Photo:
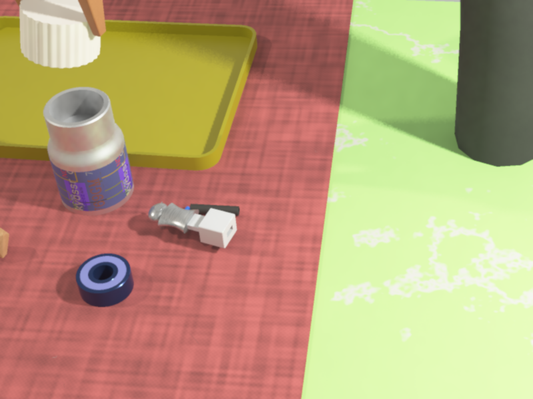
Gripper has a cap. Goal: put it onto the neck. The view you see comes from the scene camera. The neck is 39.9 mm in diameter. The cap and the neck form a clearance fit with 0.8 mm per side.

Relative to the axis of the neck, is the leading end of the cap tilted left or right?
Left
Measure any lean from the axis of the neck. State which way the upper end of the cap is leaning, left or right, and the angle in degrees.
Right, 12 degrees
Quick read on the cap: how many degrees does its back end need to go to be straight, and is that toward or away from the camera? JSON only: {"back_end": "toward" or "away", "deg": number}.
{"back_end": "toward", "deg": 2}
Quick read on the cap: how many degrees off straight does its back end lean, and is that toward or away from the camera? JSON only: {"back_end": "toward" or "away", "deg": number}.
{"back_end": "away", "deg": 2}
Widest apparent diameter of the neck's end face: 65 px
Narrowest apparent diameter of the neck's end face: 37 px
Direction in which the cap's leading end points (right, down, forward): [-0.12, 0.80, 0.59]
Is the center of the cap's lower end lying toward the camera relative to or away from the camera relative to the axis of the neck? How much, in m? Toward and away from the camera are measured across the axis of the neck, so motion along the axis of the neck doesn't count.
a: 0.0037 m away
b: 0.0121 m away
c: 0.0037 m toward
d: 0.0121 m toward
b
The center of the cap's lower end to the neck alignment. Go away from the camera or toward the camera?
Toward
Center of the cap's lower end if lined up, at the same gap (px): (64, 59)
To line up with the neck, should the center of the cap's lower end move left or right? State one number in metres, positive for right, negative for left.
+0.0009
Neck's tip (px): (76, 105)
